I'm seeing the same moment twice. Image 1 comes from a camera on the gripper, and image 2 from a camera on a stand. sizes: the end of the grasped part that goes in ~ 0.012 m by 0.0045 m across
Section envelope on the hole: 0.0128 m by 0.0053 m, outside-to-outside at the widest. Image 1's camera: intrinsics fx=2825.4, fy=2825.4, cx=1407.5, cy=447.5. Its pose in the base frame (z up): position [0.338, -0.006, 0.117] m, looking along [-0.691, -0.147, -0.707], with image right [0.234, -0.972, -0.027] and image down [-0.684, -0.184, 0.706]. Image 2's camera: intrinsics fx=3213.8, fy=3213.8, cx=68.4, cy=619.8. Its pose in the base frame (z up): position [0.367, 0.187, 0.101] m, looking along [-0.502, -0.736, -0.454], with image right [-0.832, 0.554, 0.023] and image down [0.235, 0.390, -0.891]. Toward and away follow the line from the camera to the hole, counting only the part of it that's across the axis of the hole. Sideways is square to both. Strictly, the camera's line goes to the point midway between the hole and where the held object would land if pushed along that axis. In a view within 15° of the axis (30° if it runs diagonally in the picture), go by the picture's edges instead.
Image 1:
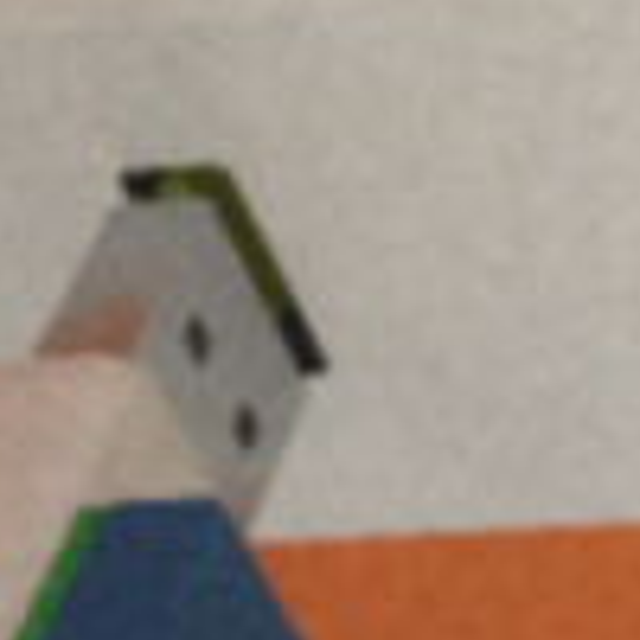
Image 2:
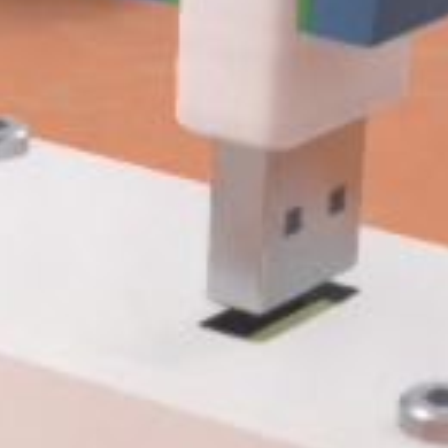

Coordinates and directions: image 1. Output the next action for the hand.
It's lined up and straight, so guide it straight in.
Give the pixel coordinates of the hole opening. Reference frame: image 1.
[227, 275]
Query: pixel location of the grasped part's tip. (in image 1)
[215, 300]
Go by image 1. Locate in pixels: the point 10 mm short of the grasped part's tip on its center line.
[138, 458]
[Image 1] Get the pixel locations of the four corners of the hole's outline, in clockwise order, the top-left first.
[111, 170], [226, 162], [335, 374], [227, 381]
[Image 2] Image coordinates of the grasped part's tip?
[282, 284]
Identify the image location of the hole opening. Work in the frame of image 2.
[280, 307]
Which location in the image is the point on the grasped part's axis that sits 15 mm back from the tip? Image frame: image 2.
[294, 66]
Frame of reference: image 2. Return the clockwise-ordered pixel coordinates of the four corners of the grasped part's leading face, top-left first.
[203, 301], [302, 252], [358, 267], [260, 317]
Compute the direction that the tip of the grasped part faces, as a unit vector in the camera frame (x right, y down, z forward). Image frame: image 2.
[-0.02, 0.89, 0.45]
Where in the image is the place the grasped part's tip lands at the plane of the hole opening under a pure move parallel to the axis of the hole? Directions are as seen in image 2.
[280, 307]
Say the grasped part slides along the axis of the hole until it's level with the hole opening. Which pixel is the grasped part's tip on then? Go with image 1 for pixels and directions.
[227, 275]
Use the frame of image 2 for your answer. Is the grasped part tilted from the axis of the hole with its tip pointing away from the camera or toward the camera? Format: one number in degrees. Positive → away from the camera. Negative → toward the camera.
0
